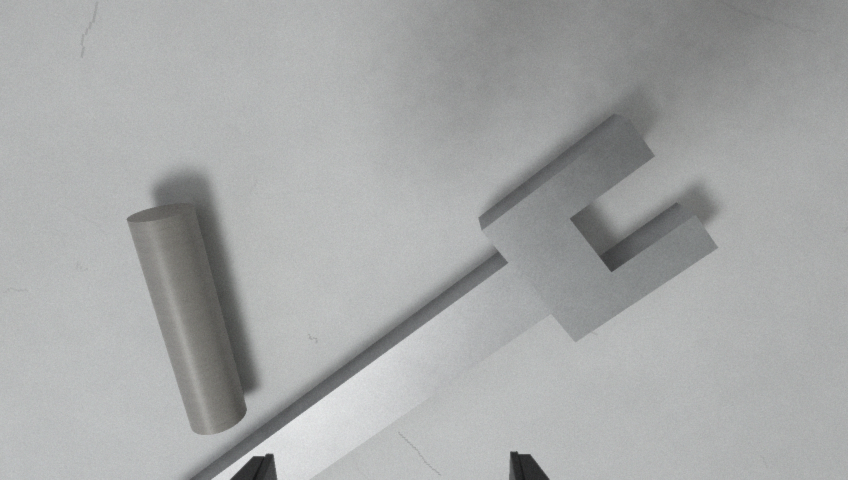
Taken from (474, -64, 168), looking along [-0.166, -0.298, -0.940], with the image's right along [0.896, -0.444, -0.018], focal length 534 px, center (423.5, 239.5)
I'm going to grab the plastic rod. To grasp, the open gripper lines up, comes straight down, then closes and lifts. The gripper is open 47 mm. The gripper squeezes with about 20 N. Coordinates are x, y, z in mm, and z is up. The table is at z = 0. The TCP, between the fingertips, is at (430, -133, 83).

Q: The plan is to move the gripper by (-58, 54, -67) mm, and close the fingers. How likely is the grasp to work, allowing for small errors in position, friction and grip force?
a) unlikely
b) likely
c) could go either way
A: a

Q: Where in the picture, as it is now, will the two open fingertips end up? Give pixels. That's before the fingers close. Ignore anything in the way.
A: (85, 250) and (236, 247)

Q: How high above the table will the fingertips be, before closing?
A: 16 mm
